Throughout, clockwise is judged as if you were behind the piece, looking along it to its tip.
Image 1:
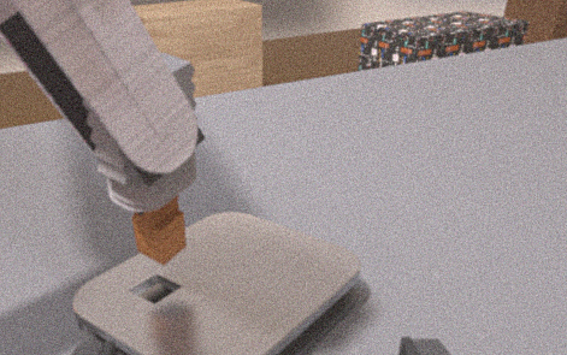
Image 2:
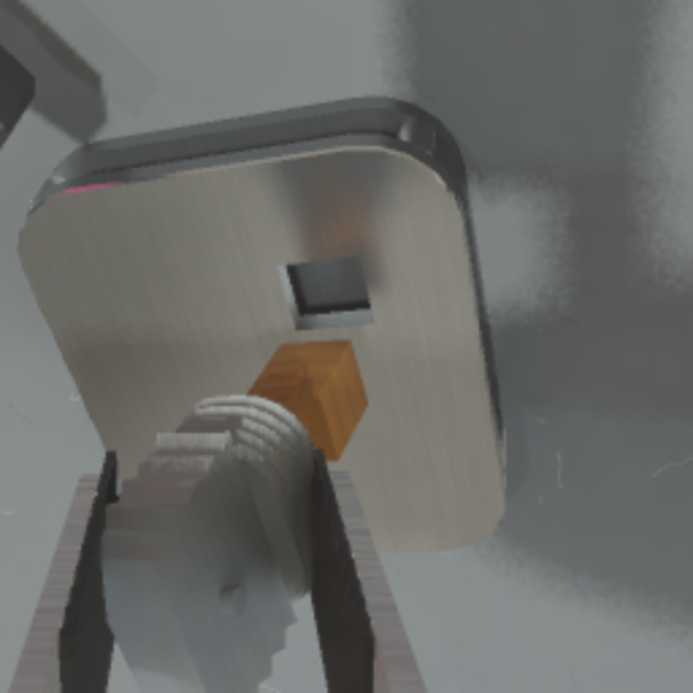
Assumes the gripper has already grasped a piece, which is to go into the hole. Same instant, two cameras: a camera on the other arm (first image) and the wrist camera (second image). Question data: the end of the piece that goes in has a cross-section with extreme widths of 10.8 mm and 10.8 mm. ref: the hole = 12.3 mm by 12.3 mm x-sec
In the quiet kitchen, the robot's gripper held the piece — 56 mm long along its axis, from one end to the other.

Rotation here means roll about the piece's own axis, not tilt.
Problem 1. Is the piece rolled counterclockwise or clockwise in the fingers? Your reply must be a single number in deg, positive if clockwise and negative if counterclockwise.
-19
